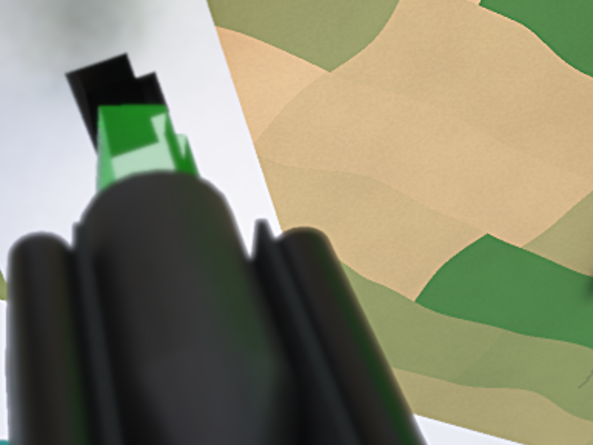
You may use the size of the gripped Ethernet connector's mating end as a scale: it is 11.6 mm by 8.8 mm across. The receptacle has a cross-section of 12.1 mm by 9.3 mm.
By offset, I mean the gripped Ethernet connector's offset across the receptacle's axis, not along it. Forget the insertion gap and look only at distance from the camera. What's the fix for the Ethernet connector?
Move it away from the camera.
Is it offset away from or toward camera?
Toward
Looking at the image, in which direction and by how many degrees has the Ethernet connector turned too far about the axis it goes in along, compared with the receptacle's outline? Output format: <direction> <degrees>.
clockwise 20.8
